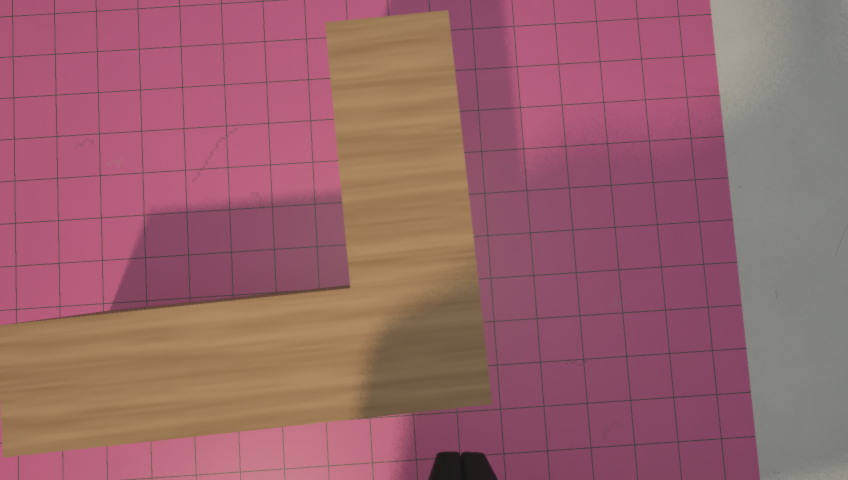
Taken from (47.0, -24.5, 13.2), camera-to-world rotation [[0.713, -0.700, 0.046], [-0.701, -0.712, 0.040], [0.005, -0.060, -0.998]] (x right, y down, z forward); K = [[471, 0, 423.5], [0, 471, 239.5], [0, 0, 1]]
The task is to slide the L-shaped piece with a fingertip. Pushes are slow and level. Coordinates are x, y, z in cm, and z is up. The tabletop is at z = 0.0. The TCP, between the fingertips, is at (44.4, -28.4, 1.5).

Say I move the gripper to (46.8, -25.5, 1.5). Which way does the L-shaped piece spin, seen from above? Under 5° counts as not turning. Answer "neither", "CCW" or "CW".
CCW
